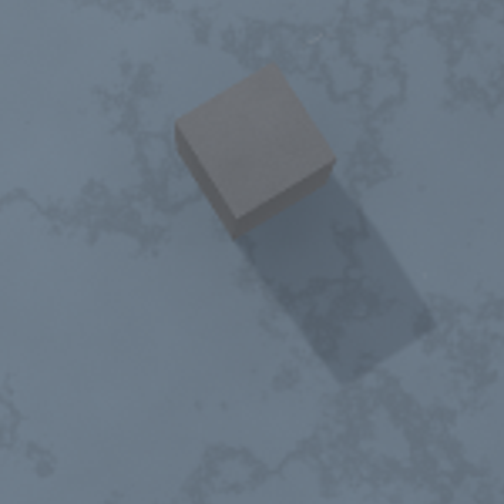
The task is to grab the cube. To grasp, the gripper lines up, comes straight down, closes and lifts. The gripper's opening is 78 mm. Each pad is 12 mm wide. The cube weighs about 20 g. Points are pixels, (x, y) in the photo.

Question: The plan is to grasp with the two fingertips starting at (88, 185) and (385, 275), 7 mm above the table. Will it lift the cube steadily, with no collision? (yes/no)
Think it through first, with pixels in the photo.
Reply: Way in: clear.
The fingers overlap it by 21 mm from their tips.
They meet a corner or a slope.
That's too steep for friction to hold.
Answer: no
